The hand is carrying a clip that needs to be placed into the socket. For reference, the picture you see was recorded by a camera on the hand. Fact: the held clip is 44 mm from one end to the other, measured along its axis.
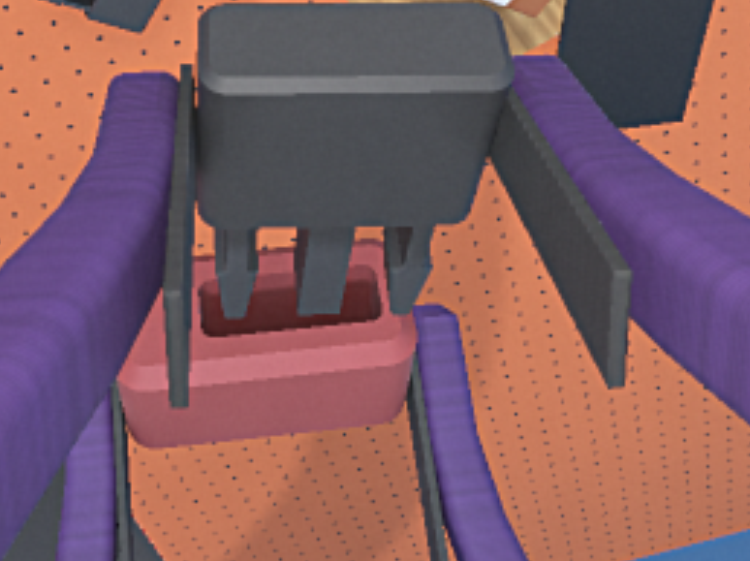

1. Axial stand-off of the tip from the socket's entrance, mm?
25 mm

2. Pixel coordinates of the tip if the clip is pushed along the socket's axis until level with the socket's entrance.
(310,382)

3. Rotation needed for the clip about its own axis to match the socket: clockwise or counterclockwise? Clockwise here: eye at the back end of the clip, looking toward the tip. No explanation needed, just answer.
counterclockwise

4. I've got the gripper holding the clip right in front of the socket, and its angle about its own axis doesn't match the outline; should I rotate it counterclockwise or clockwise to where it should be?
Rotate it 3.5° counterclockwise.

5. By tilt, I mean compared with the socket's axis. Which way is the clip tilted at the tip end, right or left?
Left

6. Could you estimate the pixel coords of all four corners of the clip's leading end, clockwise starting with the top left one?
(222,260), (402,257), (411,314), (224,318)

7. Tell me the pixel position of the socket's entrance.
(289,300)

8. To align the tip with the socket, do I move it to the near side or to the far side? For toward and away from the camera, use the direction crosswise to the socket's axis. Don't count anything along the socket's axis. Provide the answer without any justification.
far side

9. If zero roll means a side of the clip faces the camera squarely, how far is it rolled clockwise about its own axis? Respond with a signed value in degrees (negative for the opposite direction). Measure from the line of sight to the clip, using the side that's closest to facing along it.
-12.9

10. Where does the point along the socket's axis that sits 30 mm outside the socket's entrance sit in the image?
(292,177)

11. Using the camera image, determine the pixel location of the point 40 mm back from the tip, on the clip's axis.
(350,67)

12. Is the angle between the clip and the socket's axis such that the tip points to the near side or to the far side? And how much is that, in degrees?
near side, 0.4°

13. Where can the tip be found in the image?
(315,287)
